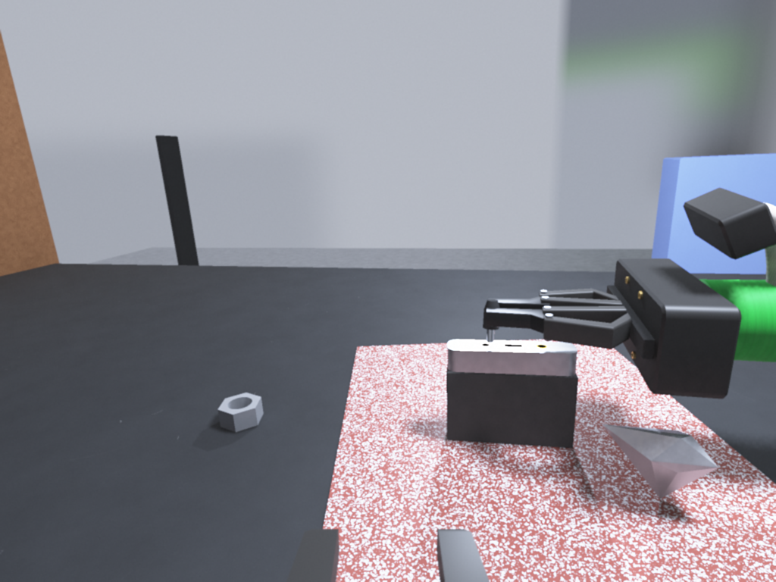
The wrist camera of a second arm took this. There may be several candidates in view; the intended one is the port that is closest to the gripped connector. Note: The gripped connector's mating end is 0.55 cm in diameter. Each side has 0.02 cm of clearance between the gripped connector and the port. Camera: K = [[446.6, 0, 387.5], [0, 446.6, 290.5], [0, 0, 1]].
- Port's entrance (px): x=485, y=344
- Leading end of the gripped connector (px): x=489, y=342
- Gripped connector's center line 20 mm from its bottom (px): x=491, y=315
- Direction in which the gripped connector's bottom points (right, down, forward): [-0.02, 0.98, 0.19]
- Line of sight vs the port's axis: 67°
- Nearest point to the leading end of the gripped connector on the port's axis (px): x=485, y=339
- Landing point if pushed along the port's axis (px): x=489, y=347
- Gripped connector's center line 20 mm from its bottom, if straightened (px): x=490, y=316
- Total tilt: 6°
